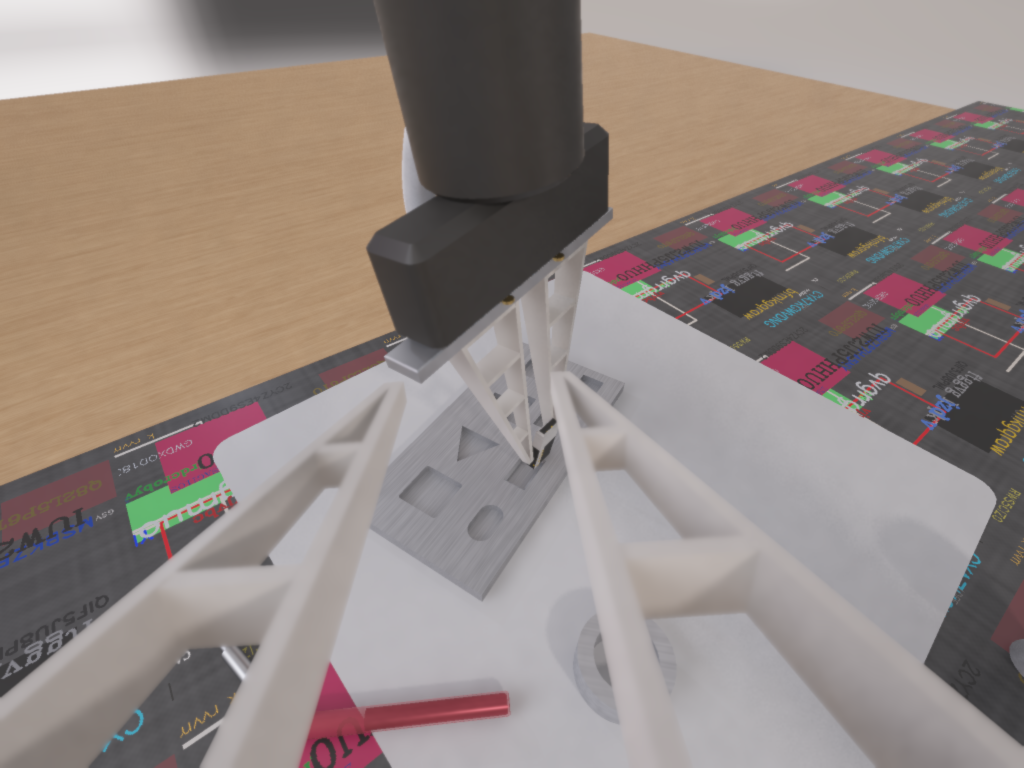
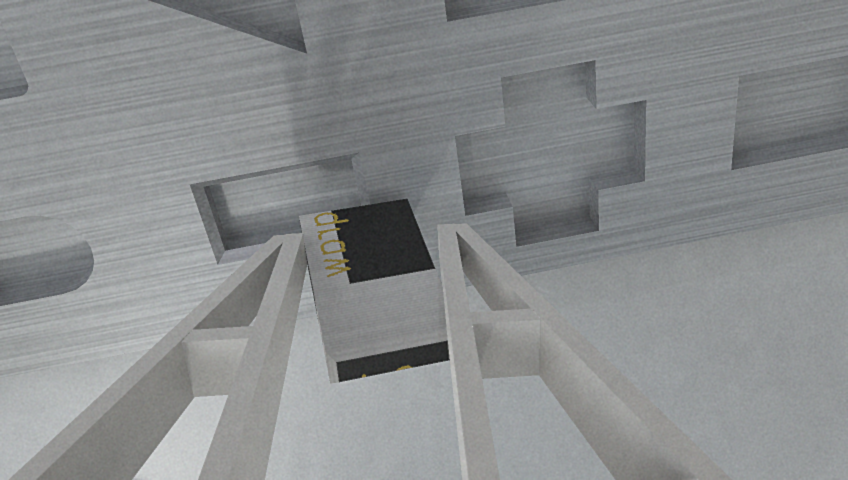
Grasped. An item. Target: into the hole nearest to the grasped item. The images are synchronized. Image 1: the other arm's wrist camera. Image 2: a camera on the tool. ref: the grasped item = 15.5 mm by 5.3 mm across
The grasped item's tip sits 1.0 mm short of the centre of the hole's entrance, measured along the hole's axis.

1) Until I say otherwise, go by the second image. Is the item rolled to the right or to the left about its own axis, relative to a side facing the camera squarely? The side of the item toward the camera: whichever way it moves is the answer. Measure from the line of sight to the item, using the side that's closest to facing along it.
Right
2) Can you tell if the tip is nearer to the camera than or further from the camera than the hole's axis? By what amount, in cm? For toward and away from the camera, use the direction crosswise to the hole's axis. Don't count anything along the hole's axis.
Further, 0.1 cm
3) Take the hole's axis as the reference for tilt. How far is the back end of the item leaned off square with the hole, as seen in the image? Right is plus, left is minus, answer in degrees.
6°
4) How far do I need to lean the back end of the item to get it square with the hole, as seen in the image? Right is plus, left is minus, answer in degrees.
-6°
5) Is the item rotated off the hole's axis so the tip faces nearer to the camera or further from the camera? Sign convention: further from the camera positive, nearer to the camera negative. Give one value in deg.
-6
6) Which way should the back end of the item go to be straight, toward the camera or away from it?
Toward the camera, by 6°.
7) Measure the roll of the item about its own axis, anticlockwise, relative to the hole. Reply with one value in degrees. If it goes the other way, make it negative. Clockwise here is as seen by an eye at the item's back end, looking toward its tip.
-6
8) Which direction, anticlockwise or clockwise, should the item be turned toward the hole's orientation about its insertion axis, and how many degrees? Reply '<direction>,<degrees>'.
anticlockwise,6
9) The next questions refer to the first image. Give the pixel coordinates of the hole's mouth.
(525, 470)
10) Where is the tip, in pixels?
(537, 459)
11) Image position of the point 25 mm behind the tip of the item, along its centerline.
(547, 430)
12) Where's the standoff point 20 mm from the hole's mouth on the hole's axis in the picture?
(526, 446)
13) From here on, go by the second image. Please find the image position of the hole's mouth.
(286, 210)
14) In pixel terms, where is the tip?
(354, 218)
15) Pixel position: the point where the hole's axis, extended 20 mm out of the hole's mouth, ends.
(283, 291)
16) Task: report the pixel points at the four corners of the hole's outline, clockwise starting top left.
(202, 191), (351, 162), (365, 228), (224, 255)
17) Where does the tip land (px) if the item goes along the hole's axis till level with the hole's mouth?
(353, 214)
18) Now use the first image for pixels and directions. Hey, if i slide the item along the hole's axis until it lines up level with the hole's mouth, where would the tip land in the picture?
(537, 461)
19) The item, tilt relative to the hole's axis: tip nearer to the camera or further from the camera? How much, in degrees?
Nearer, 1°
